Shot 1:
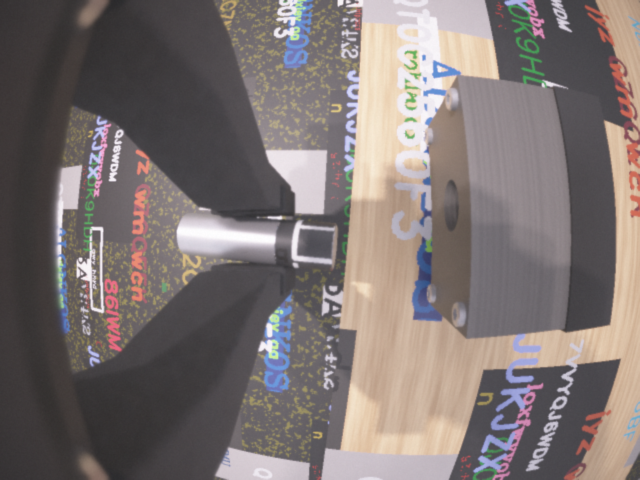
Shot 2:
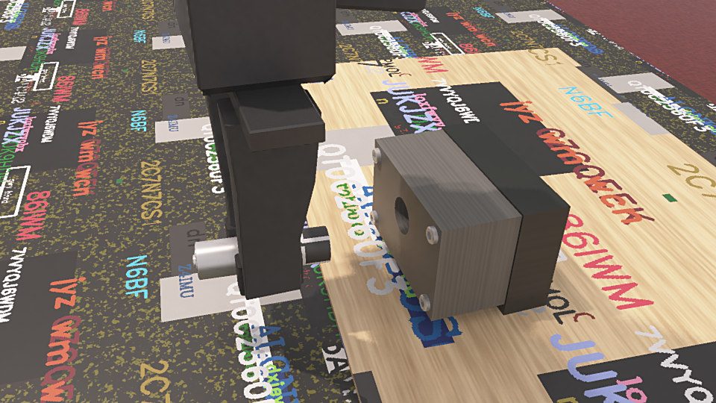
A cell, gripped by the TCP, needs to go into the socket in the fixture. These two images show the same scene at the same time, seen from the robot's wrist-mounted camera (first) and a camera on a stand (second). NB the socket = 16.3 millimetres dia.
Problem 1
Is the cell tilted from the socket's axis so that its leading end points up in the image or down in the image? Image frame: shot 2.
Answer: Down
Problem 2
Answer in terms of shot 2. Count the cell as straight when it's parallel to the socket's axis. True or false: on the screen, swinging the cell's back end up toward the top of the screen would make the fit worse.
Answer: True
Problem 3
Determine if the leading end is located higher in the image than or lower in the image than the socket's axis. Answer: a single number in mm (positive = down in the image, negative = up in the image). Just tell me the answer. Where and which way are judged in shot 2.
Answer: 5.7
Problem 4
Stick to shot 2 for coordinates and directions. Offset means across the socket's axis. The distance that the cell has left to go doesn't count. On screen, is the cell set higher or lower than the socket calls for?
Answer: lower
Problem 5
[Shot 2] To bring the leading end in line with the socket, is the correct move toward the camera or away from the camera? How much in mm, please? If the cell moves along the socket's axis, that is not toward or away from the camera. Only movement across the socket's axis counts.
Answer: Away, 11.9 mm
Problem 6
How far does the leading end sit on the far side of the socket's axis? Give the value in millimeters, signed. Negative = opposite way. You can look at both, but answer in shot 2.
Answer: -11.9
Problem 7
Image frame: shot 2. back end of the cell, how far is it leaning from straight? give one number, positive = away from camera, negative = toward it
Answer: +4°
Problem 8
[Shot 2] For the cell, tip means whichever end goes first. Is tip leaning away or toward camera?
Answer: toward
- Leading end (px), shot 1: (334, 247)
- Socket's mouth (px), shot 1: (450, 205)
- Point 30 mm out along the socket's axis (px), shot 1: (355, 205)
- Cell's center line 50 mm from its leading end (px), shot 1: (187, 233)
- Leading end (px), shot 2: (327, 243)
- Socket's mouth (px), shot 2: (401, 215)
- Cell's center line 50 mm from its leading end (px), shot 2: (196, 261)
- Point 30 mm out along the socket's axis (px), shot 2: (333, 228)
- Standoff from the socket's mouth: 36.3 mm
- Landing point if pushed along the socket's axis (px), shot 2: (413, 227)
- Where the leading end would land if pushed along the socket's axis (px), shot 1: (454, 247)
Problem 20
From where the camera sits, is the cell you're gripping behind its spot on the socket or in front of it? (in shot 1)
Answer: In front
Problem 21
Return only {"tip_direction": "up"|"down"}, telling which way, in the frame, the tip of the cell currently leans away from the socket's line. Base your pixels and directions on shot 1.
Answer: {"tip_direction": "down"}
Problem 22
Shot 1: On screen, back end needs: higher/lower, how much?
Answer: Lower, 5°
